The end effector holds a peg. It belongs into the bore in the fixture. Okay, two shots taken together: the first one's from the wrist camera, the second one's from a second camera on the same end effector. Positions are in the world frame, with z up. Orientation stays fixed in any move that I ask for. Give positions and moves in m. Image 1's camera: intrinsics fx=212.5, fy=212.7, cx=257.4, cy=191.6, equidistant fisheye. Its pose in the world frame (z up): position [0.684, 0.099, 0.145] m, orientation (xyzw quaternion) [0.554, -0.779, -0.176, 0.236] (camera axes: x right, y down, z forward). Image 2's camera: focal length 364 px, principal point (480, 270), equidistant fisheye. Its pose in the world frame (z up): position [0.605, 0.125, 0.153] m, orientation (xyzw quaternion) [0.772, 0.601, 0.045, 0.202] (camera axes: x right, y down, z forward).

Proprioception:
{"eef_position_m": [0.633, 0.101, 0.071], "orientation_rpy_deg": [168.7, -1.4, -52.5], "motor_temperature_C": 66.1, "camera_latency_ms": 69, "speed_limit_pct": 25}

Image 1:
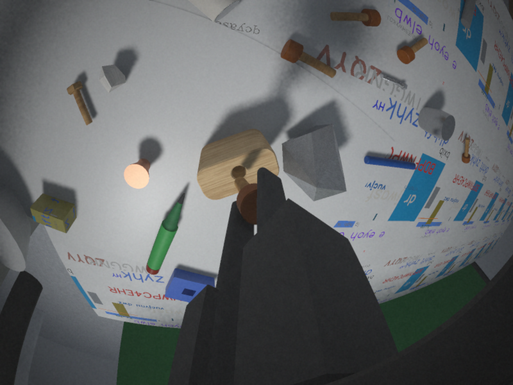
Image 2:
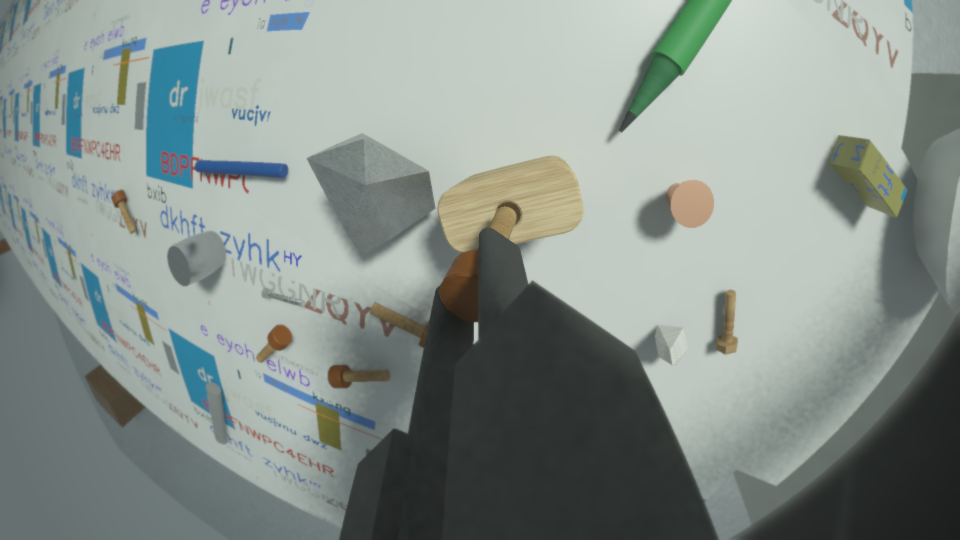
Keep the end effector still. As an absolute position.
[0.633, 0.101, 0.071]
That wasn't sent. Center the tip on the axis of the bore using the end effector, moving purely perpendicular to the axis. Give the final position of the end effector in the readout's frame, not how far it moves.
[0.634, 0.100, 0.071]
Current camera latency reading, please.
69 ms
